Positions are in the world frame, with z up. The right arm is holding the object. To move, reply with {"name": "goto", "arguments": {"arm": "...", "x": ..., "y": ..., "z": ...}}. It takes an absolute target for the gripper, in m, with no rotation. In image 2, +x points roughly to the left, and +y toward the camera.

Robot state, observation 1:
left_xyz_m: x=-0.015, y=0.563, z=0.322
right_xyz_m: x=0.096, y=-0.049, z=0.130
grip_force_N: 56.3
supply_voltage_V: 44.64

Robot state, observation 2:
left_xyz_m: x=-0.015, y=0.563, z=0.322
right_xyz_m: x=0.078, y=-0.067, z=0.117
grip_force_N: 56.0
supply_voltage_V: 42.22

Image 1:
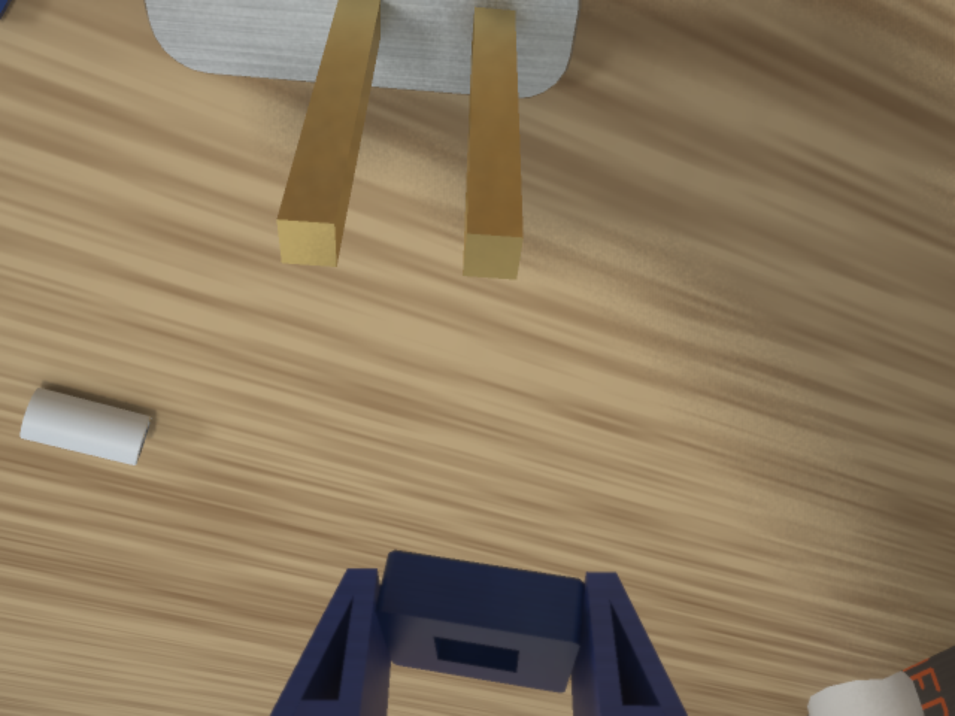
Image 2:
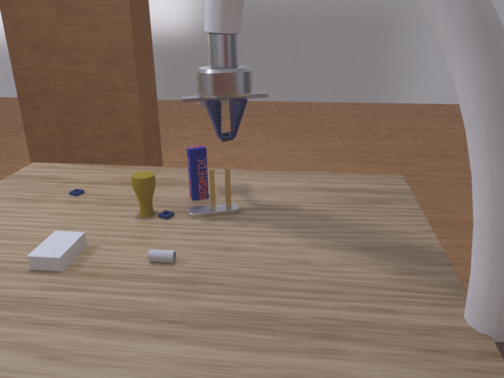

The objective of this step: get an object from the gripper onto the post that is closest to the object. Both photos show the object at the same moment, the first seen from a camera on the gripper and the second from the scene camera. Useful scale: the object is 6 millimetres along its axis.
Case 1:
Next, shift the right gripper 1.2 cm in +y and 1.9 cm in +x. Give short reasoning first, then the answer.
Now at x=0.078, y=-0.067, z=0.117
Move by x=0.019, y=0.012, z=0.000
x: 0.078 + 0.019 = 0.097
y: -0.067 + 0.012 = -0.055
z: 0.117 + 0.000 = 0.117
=> {"name": "goto", "arguments": {"arm": "right", "x": 0.097, "y": -0.055, "z": 0.117}}
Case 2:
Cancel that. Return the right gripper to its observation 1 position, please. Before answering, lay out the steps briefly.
Now at x=0.078, y=-0.067, z=0.117
Move by x=0.018, y=0.018, z=0.013
x: 0.078 + 0.018 = 0.096
y: -0.067 + 0.018 = -0.049
z: 0.117 + 0.013 = 0.130
=> {"name": "goto", "arguments": {"arm": "right", "x": 0.096, "y": -0.049, "z": 0.130}}
